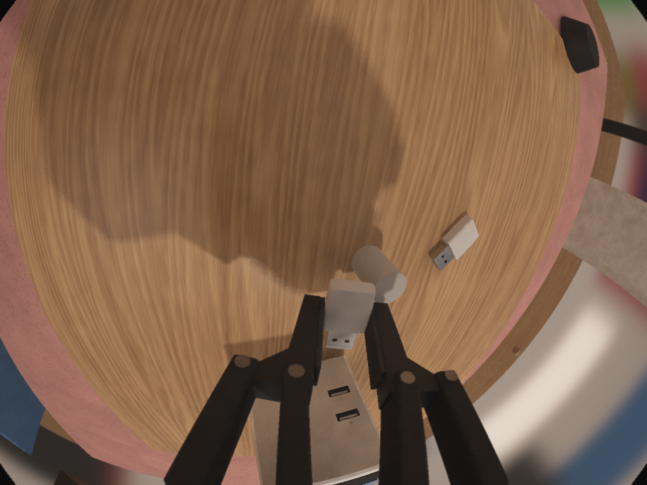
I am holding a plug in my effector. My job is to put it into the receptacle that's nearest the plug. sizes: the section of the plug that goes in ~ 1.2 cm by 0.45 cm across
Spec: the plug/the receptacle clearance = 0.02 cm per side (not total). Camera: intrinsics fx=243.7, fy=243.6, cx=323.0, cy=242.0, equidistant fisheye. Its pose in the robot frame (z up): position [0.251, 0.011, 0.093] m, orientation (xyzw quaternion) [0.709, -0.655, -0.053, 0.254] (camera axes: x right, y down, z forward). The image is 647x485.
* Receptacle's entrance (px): (338, 391)
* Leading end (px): (338, 345)
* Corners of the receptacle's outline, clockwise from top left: (327, 390), (347, 385), (350, 391), (329, 397)
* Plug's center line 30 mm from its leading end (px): (351, 291)
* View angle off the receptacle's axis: 28 degrees
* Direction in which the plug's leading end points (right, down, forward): [-0.12, 0.90, 0.41]
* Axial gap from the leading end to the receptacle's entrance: 4.44 cm
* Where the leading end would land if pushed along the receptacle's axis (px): (338, 391)
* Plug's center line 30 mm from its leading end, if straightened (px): (338, 294)
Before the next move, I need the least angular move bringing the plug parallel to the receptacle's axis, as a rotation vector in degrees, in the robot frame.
[0, 0, 10]
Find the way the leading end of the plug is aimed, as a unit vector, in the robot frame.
[-1.00, -0.01, 0.00]
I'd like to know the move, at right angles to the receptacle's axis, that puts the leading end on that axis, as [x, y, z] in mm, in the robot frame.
[0.0, -0.2, 0.1]
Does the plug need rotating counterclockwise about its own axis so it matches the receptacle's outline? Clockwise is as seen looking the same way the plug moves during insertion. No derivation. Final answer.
Yes
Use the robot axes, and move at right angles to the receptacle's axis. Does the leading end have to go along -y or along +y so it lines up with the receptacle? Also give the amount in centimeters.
-y, 0.02 cm
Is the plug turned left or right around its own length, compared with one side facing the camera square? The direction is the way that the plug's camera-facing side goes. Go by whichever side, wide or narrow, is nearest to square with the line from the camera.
Right
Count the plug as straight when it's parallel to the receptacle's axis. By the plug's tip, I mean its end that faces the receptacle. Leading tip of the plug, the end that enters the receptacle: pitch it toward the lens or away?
Away
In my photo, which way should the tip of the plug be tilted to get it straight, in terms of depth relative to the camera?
Away from the camera
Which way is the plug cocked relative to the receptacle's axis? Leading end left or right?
Left
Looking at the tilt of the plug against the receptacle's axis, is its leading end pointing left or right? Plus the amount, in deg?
Left, 9 degrees
